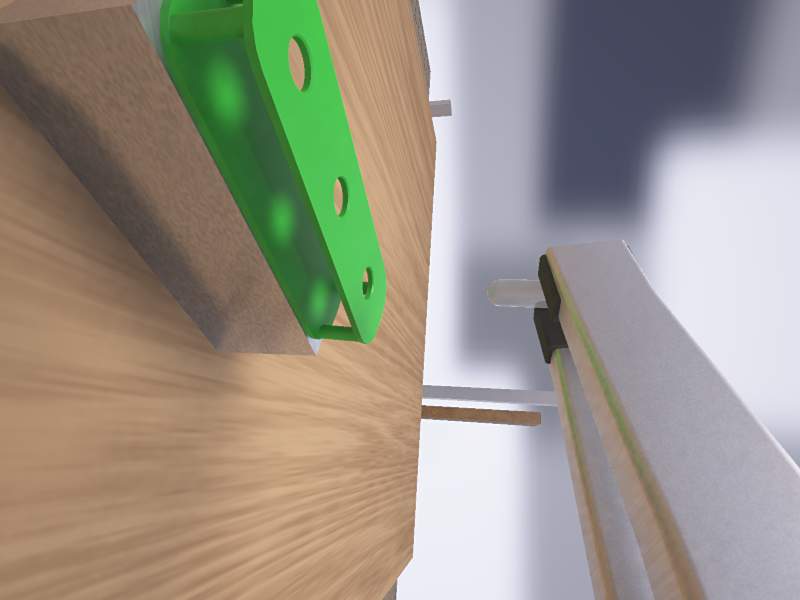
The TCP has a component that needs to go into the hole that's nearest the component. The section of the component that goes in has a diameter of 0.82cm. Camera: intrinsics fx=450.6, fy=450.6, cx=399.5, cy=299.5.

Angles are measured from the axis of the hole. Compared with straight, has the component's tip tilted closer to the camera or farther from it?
Farther from the camera.
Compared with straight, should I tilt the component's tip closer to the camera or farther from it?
Closer to the camera.
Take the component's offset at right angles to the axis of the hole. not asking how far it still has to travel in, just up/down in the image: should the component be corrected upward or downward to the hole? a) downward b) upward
b
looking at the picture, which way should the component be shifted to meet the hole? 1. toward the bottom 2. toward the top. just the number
2
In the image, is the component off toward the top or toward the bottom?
Bottom
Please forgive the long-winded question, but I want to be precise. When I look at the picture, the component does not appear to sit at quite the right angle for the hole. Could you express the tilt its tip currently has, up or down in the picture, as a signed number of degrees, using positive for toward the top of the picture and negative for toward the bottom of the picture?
-2°
